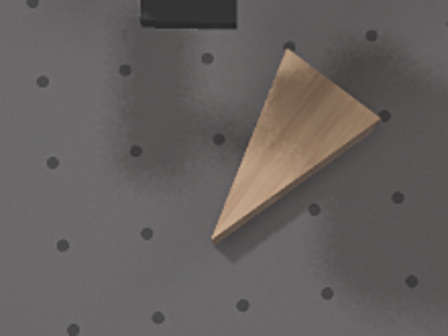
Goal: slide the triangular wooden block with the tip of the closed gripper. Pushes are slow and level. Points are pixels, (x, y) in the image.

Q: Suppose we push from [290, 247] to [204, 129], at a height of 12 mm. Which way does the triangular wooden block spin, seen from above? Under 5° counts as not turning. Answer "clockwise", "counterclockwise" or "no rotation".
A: clockwise
